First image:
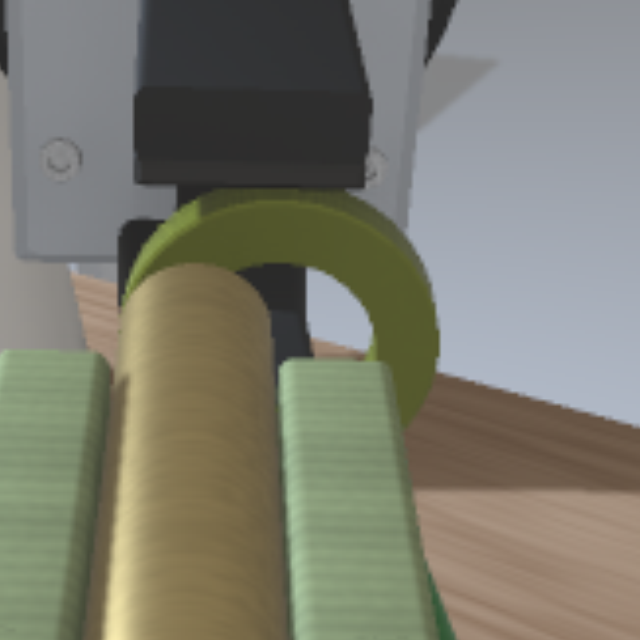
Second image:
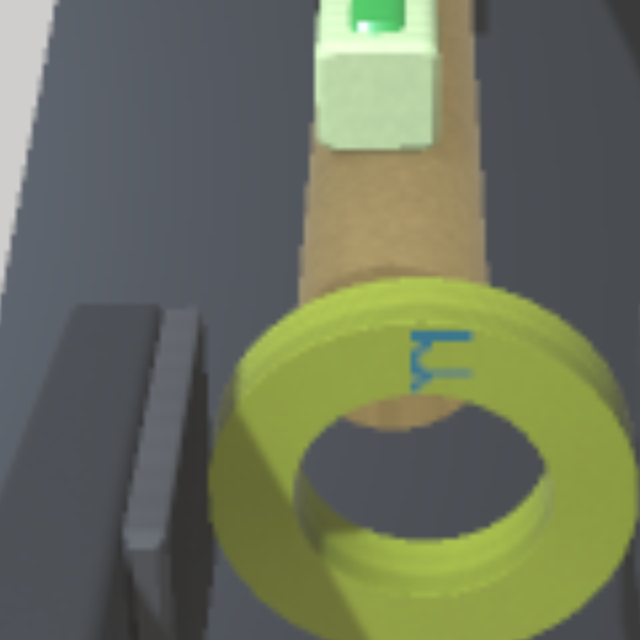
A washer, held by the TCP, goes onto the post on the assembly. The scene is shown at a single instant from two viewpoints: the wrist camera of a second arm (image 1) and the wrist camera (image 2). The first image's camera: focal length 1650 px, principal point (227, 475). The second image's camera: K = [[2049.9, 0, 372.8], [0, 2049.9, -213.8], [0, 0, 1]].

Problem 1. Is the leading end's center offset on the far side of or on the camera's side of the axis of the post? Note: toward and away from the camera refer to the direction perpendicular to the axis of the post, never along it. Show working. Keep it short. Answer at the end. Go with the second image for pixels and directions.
The second image: leading end at (422, 444), post at (392, 348)
The first image: leading end at (278, 351), post at (195, 332)
Let g be the gap along the axis, d the offset away from the second image's camera, and s the offset to the right in the second image
s ≈ 1.7 mm
In the second image it looks 5.0 mm out along the axis: 0.6 g + 0.8 d - 0.01 s = 5.0
In the first image it looks 5.9 mm across the axis (right is positive): 1.0 d + 0.02 s = 5.9
Solving: g = 0.5 mm, d = 5.9 mm
So: Far side
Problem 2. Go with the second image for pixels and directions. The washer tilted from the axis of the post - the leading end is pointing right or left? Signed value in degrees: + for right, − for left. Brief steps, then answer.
Leading end at (422, 444)
10 mm back along its center line: (422, 582)
If it were straight, that would be at (423, 576)
The difference has a component of 1.4 px left
At about 19.86 px/mm, that's 1.4 / 19.86 = 0.1 mm
Its tail end leans asin(0.1 / 10) = 1° that way, so its leading end points right
So: 1
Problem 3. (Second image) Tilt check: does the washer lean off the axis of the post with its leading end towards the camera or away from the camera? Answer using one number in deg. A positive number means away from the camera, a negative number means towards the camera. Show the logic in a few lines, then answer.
If it were straight, the washer would be seen about 39° from end-on
It's seen about 42° from end-on
Its tail end leans 42 - 39 = 3° away from the camera, so its leading end points towards the camera
So: -3
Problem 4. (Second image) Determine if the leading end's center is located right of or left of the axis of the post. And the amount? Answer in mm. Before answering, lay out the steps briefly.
Leading end at (422, 444), post at (392, 348)
Gap along the axis ≈ 0.6 mm
Pushed straight on, it lands at (422, 437)
Its miss has a component of 30.5 px right
Scale that way ≈ 18.31 px/mm
Offset = 30.5 / 18.31 = 1.7 mm
So: Right, 1.7 mm
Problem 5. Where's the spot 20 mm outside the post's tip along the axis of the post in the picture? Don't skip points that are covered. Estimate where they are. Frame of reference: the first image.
(199, 217)
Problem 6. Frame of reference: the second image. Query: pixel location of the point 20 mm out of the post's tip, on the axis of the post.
(388, 624)
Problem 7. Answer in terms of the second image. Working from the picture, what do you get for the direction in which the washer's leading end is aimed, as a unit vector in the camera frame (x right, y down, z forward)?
[0.02, -0.40, 0.92]
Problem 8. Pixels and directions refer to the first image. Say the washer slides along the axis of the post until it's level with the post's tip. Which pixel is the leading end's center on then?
(278, 355)
